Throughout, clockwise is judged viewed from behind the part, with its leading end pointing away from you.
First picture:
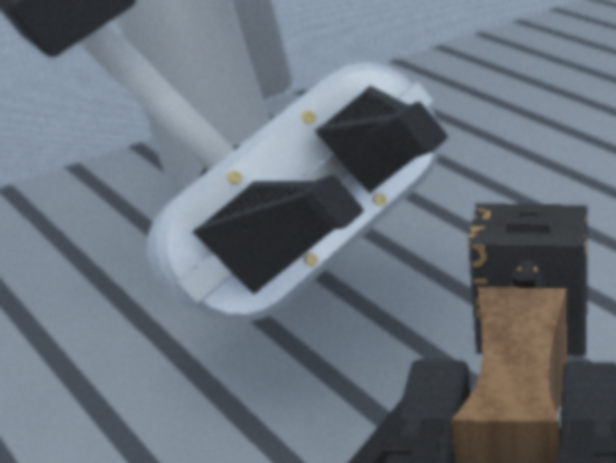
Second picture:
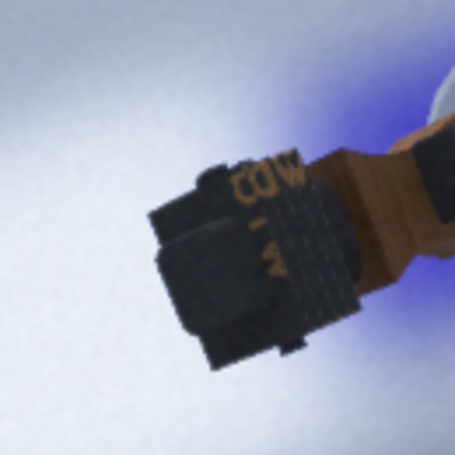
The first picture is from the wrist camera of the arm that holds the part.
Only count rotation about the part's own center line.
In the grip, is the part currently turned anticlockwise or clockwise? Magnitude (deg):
0°
